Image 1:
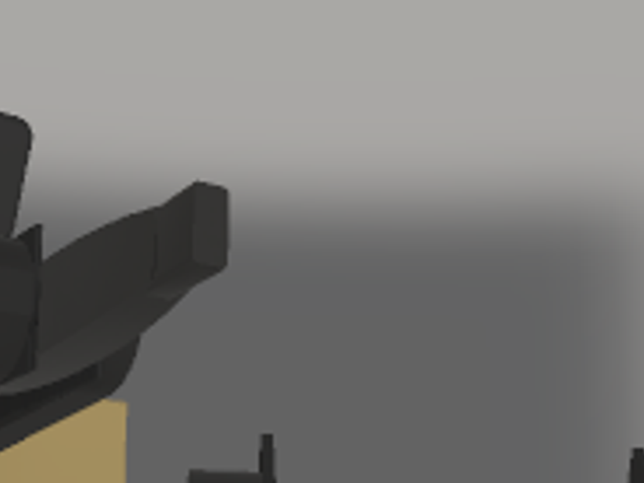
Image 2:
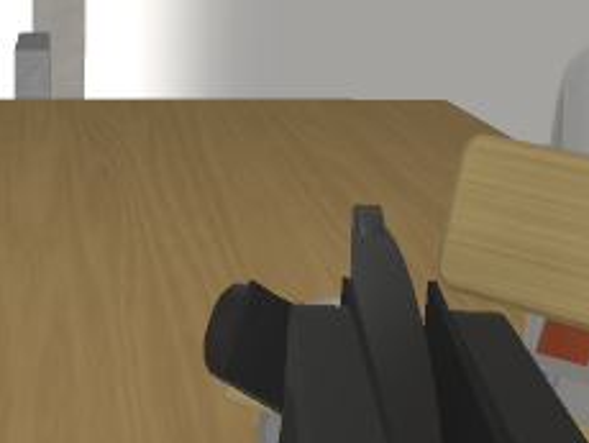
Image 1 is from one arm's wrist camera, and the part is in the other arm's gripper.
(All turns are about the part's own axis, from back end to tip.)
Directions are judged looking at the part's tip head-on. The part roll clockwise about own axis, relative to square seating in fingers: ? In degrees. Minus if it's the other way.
2
